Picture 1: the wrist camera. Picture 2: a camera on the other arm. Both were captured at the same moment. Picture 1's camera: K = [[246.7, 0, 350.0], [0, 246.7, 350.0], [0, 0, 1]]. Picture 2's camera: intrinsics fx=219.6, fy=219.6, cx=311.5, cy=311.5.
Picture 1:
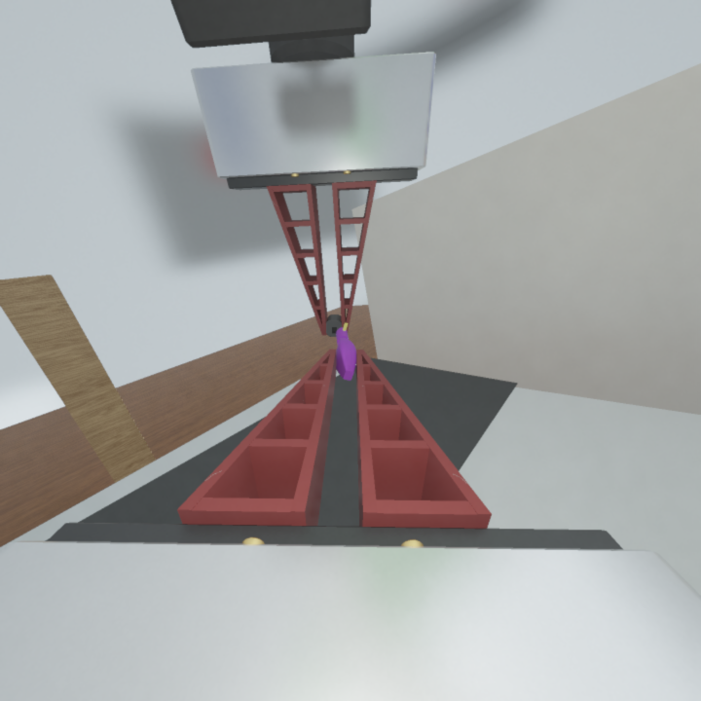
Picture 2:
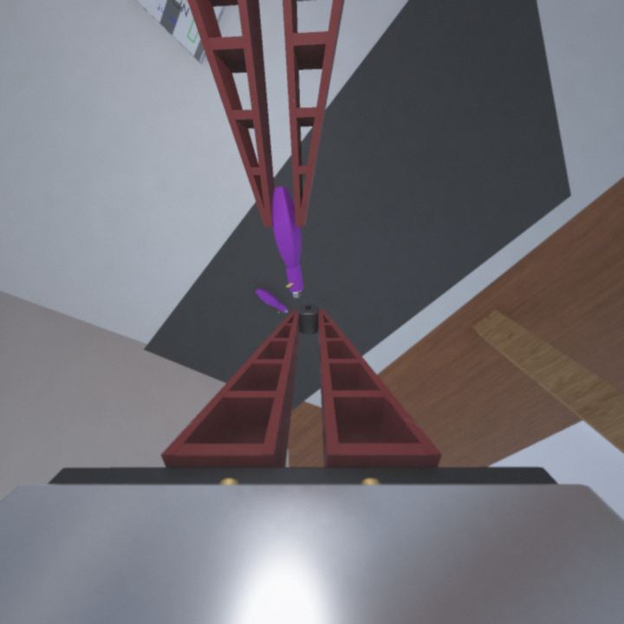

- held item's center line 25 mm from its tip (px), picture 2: [291, 258]
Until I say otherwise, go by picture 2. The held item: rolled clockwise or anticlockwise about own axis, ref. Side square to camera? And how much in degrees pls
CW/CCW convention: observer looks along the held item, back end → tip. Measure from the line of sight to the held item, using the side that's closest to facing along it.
Unclear from this view: somewhere between 46° clockwise and 11° anticlockwise. A closer look or another angle would help.
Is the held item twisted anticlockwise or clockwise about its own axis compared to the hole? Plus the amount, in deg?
Unclear from this view: somewhere between 35° clockwise and 5° anticlockwise. A closer look or another angle would help.
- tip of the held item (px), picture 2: [297, 296]
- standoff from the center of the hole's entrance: 10.2 mm
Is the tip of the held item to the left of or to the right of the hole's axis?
left
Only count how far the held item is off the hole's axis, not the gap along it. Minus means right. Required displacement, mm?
-6.8 mm
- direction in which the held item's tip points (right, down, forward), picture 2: [0.12, 0.91, 0.39]
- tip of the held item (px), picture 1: [341, 330]
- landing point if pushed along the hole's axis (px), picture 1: [341, 326]
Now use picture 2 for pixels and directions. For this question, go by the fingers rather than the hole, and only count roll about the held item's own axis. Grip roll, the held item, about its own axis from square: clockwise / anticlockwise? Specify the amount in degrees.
Hard to tell from this view: somewhere between 51° clockwise and 11° clockwise. I'd look again from closer, or from another side.
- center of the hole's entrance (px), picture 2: [308, 307]
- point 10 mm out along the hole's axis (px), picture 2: [307, 294]
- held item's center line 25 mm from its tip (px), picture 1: [343, 345]
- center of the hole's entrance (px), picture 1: [334, 330]
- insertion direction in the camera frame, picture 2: [0.01, 0.89, 0.45]
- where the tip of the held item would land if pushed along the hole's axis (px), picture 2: [298, 309]
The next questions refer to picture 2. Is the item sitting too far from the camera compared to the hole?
No
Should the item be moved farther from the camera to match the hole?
Yes
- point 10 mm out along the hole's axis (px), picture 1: [333, 334]
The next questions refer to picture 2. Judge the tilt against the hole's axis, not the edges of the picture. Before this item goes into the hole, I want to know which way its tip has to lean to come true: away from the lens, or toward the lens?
Away from the lens
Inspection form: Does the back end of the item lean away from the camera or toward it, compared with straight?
The back end leans 4° away from the camera.
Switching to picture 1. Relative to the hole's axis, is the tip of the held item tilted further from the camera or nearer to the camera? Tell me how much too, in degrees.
2° nearer
